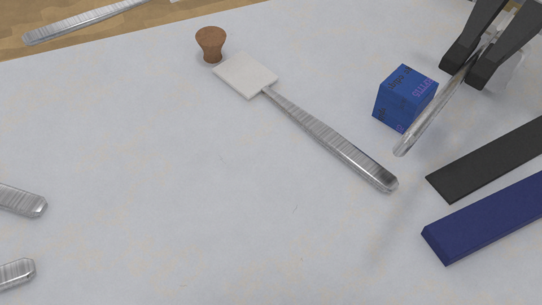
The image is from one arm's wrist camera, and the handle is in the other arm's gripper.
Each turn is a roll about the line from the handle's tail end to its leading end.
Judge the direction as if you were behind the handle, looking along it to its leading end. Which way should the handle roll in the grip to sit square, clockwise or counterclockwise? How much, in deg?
Clockwise, 8°
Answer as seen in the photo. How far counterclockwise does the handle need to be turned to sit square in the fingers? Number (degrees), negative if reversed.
8
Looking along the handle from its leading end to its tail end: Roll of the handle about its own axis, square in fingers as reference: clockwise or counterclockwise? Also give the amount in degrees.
Clockwise, 8°
